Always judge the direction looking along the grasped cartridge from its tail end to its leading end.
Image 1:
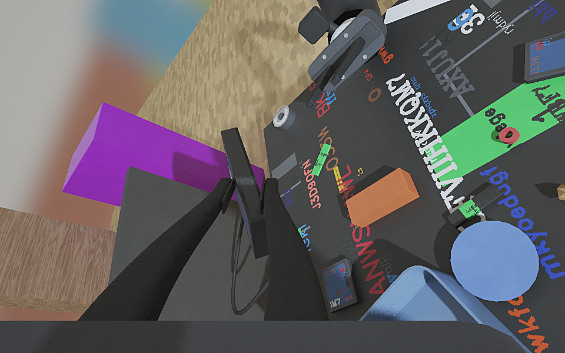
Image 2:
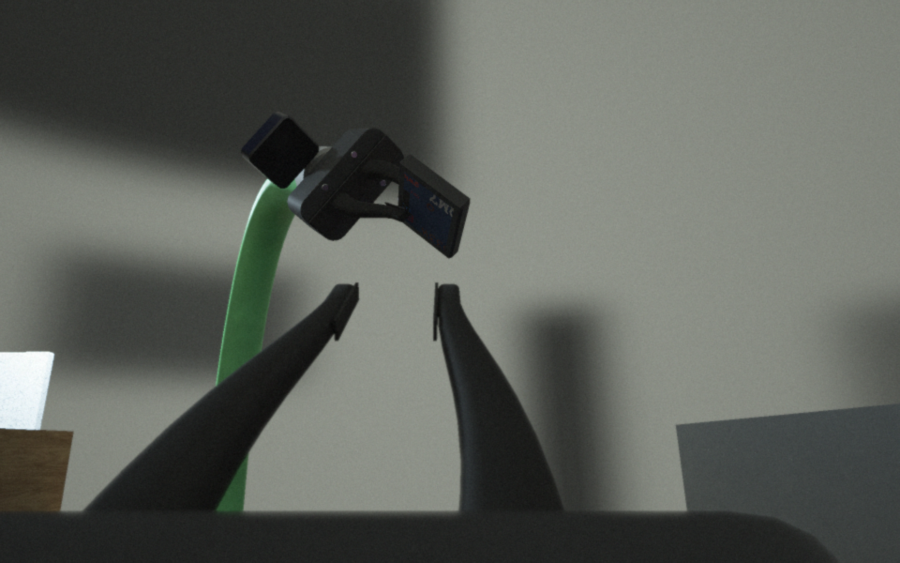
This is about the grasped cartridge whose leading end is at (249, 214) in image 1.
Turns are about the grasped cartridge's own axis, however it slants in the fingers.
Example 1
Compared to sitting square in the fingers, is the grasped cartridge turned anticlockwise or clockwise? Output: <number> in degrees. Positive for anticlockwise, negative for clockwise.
18.5
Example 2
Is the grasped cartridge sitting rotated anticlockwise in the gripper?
Yes
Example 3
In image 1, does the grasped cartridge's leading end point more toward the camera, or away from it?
Away
